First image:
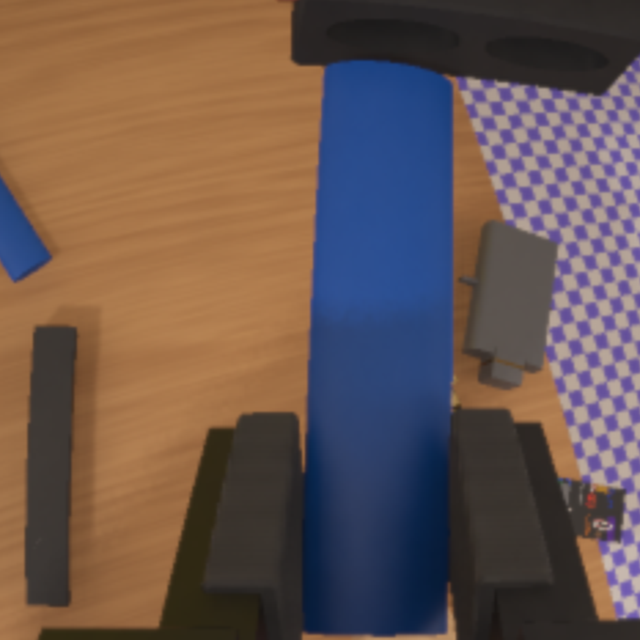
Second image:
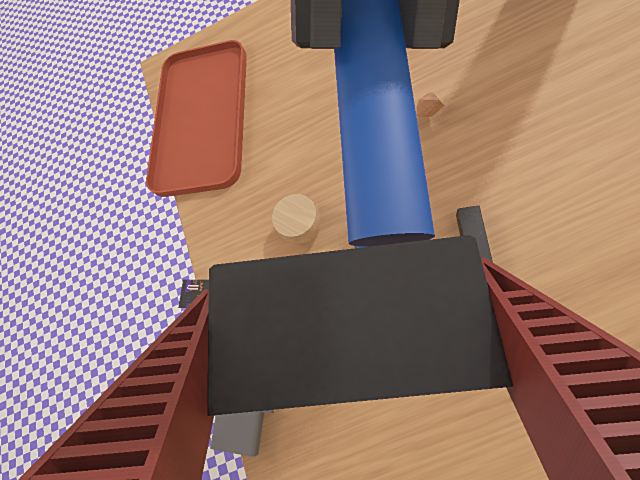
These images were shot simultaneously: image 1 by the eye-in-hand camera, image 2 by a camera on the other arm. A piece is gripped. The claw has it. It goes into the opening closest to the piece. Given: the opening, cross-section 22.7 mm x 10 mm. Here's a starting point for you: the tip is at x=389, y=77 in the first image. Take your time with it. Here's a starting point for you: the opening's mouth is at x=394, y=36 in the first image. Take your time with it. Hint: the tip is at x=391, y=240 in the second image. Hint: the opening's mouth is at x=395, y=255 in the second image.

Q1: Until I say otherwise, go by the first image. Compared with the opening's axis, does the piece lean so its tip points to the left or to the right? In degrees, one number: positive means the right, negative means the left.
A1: 2
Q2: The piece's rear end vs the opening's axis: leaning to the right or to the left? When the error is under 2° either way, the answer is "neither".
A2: left
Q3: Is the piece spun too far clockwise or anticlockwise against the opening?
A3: clockwise
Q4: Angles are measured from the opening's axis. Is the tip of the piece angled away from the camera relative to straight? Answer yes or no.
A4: yes
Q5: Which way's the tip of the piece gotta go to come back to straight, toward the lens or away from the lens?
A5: Toward
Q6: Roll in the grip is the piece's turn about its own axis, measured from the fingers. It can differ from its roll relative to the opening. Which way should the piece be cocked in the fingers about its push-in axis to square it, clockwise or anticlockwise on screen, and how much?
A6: anticlockwise, 12°
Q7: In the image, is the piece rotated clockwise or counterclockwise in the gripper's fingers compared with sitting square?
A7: clockwise
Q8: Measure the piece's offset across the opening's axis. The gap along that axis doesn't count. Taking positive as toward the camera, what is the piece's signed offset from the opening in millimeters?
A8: -4 mm
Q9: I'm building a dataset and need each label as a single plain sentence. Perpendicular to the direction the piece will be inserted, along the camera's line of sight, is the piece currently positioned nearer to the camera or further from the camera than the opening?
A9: It is positioned further from the camera.
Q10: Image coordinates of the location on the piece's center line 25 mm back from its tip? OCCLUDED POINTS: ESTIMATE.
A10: x=385, y=210
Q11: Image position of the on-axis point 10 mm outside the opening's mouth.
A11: x=396, y=86
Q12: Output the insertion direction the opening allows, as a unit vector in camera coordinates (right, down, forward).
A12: [-0.02, -1.00, 0.01]
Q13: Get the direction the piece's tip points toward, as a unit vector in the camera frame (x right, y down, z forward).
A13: [0.02, -1.00, 0.04]
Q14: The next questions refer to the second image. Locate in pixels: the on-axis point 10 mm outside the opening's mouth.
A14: x=389, y=217
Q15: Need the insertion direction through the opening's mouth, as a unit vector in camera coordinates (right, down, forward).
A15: [0.09, 0.93, -0.35]
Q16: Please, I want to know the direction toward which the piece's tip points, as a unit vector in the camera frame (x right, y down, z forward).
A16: [0.05, 0.94, -0.33]
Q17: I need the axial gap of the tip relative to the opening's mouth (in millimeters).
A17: 6
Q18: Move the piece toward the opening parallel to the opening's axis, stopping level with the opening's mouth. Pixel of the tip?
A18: x=394, y=261
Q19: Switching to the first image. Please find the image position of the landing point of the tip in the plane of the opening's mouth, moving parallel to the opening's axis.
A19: x=388, y=50
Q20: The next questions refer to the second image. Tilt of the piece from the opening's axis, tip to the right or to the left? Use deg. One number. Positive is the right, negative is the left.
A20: -3
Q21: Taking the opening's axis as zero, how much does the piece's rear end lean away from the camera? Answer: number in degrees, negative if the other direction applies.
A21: -1
